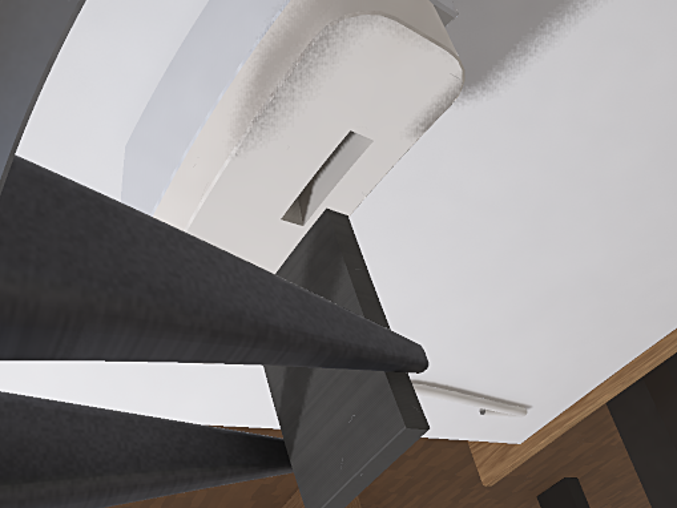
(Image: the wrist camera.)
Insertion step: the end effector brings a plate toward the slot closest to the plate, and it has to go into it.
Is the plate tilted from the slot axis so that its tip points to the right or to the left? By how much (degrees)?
4° left

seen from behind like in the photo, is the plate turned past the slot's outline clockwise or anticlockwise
clockwise

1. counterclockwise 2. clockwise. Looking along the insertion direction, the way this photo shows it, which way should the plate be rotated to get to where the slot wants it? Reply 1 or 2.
1

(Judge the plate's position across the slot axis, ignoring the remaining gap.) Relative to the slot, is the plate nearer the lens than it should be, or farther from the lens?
Nearer

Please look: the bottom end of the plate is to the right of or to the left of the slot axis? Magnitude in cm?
0.9 cm left

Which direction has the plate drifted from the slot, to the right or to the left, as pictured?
It has drifted to the left.
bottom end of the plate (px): [295, 263]
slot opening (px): [325, 180]
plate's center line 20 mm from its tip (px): [322, 352]
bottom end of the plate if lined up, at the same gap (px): [350, 288]
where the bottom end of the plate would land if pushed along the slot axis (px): [277, 153]
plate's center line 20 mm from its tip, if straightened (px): [314, 354]
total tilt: 4°
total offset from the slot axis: 1.4 cm
